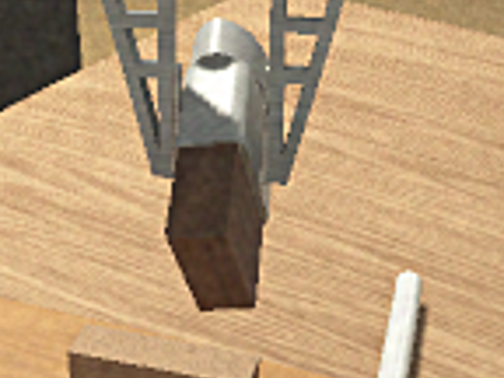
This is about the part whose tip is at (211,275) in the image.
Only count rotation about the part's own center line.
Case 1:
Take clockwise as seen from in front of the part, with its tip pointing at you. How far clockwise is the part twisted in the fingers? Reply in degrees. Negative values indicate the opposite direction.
-11.5

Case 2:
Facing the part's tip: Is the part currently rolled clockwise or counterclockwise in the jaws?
Counterclockwise
